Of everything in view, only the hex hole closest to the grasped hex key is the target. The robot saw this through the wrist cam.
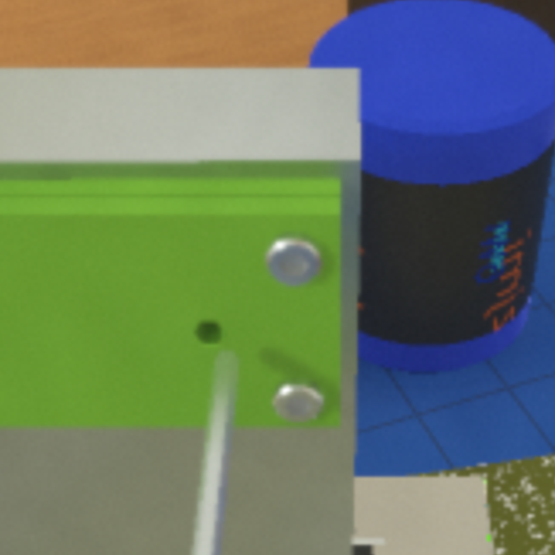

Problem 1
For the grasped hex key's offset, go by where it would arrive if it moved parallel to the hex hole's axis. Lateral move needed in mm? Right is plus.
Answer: -2.4 mm
